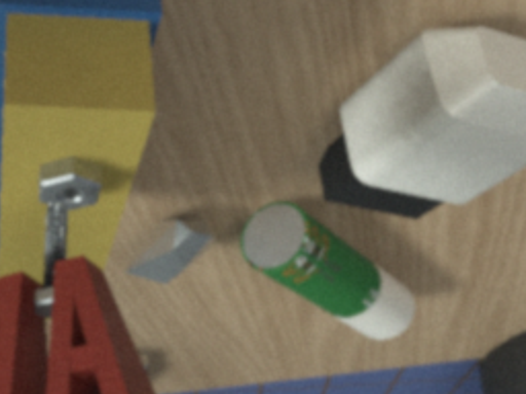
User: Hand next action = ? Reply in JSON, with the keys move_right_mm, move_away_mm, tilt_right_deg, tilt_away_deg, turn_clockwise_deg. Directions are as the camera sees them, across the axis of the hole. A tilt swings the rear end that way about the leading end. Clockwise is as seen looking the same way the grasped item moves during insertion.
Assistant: {"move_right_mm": 1.8, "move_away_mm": 2.1, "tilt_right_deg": 2, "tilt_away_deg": 7, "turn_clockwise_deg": 0}
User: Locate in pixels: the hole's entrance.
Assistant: (69, 195)
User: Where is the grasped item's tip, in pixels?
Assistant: (57, 208)
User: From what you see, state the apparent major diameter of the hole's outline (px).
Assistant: 24 px
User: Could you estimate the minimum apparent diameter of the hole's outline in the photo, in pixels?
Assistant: 12 px
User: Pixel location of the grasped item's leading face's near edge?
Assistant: (57, 202)
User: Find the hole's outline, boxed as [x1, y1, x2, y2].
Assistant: [58, 189, 81, 201]
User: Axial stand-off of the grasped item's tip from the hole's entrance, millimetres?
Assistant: 3 mm
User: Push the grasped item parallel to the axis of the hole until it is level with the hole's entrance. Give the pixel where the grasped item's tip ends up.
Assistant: (57, 187)
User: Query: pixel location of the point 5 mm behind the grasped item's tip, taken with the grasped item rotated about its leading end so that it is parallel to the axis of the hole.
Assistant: (57, 240)
